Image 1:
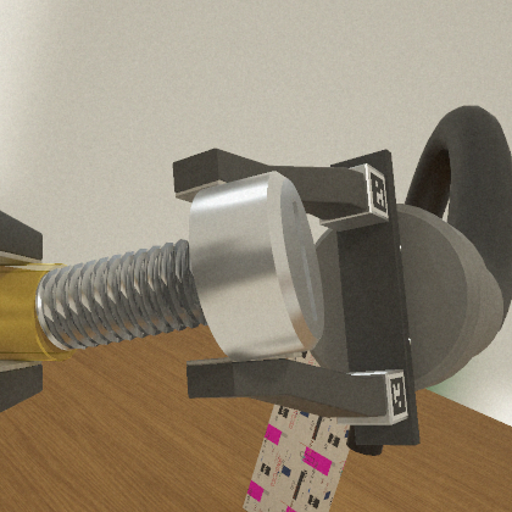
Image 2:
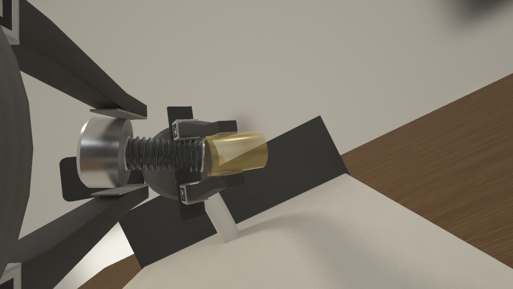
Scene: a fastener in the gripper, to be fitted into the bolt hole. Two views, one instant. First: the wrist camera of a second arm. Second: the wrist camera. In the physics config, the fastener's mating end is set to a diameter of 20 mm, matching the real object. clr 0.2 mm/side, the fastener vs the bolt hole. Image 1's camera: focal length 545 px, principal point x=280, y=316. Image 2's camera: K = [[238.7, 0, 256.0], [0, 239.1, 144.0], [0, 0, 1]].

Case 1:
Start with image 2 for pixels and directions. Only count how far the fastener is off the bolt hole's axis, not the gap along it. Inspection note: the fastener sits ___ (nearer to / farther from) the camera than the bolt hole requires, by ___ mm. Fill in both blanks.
Farther from, 4 mm
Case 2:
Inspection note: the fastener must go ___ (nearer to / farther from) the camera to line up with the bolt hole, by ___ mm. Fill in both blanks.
Nearer to, 4 mm
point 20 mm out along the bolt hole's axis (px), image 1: x=140, y=312
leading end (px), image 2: x=203, y=156
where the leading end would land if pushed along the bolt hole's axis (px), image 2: x=206, y=156
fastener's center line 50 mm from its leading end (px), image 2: x=110, y=152
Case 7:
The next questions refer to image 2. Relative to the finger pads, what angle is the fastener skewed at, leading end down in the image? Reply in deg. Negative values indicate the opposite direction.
4.6
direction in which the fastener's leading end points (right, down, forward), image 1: [-0.95, 0.18, 0.24]
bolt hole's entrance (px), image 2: x=207, y=156
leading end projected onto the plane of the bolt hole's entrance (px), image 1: x=54, y=310
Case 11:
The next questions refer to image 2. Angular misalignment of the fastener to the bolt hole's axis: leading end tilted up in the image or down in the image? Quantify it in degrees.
down, 10.1 deg
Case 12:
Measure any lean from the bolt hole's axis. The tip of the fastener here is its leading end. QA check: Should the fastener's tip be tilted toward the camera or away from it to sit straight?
The tip should be tilted 5.0° away from the camera.
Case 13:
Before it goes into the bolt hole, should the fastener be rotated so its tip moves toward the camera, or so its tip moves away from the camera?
It should be rotated so its tip moves away from the camera.
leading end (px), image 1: x=61, y=310
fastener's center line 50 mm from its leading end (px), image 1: x=261, y=268
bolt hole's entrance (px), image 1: x=63, y=312
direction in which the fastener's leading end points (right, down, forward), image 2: [0.95, 0.06, 0.30]
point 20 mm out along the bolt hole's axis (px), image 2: x=172, y=160
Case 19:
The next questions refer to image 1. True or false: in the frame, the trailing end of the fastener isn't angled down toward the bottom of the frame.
True
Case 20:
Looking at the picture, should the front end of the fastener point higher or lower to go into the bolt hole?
higher
